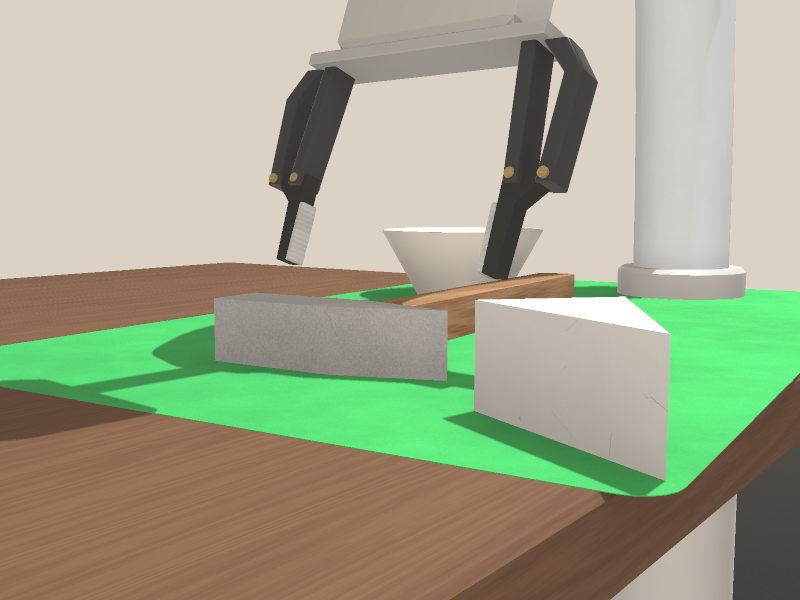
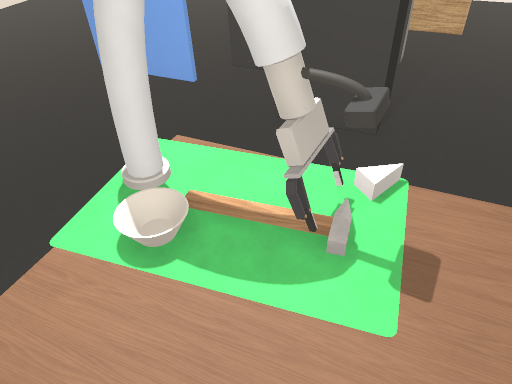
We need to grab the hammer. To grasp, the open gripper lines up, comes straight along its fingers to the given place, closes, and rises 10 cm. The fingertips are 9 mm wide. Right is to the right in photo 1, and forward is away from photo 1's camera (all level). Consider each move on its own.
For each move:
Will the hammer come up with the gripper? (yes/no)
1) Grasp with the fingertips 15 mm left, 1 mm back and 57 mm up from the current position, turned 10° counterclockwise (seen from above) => no
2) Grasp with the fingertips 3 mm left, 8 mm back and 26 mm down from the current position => yes
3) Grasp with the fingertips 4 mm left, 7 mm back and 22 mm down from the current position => yes
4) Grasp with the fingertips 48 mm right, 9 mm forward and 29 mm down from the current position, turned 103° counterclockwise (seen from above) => no
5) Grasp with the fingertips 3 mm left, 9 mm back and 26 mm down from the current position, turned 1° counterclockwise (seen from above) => yes
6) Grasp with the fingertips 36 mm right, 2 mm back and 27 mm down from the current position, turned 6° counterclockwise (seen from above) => no
